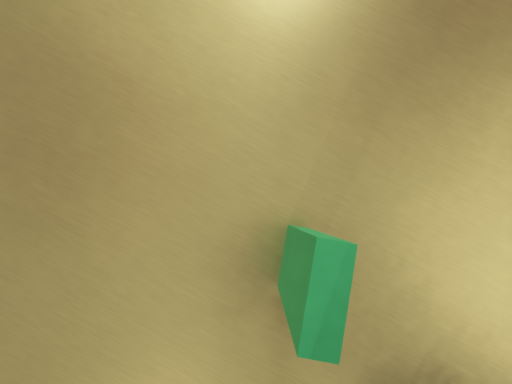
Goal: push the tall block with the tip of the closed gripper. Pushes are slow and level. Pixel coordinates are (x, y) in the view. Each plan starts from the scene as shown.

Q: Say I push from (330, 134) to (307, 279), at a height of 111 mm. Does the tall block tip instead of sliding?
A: Yes

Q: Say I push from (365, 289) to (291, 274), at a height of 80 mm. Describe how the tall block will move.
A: It starts to tip over.
